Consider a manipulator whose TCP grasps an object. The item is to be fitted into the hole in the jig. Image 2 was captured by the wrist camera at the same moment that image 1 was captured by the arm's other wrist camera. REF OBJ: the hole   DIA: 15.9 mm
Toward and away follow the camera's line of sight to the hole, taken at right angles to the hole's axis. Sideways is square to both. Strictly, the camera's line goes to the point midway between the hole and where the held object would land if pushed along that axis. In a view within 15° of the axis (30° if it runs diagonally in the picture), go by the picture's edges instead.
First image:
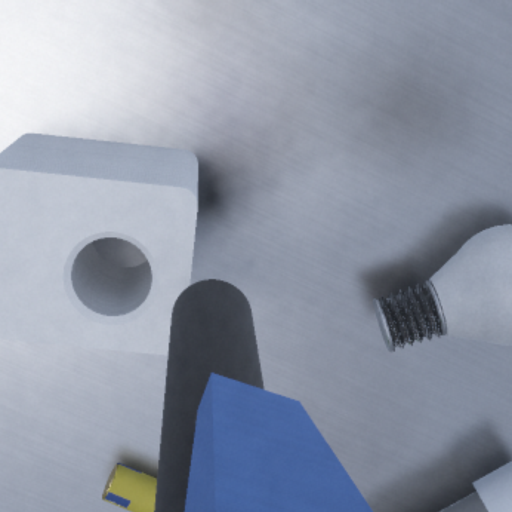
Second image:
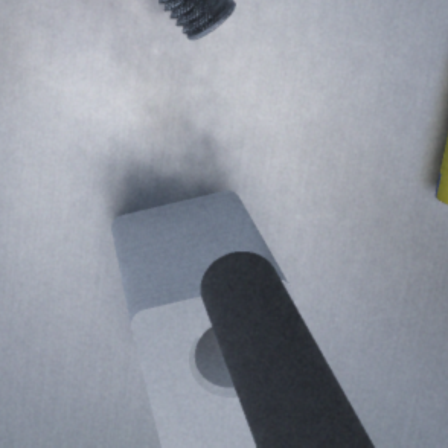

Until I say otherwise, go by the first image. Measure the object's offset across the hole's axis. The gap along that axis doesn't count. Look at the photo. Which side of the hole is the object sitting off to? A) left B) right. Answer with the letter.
B
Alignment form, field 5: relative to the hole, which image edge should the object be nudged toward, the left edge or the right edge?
Left edge
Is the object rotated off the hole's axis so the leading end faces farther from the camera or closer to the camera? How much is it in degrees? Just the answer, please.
0°
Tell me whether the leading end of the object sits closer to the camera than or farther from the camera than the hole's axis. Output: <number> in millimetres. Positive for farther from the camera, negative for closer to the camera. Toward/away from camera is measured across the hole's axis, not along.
+2.6
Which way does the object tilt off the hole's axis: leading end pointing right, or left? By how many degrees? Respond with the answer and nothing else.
0°
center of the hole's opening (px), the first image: (111, 279)
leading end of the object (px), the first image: (211, 318)
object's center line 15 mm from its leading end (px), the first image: (212, 344)
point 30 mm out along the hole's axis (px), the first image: (96, 326)
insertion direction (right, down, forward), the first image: [-0.02, -0.37, 0.93]
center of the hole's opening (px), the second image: (233, 357)
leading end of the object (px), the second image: (239, 287)
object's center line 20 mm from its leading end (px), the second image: (264, 340)
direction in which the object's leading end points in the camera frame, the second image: [-0.01, -0.25, 0.97]
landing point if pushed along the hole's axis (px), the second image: (230, 268)
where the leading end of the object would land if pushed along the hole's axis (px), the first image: (211, 305)
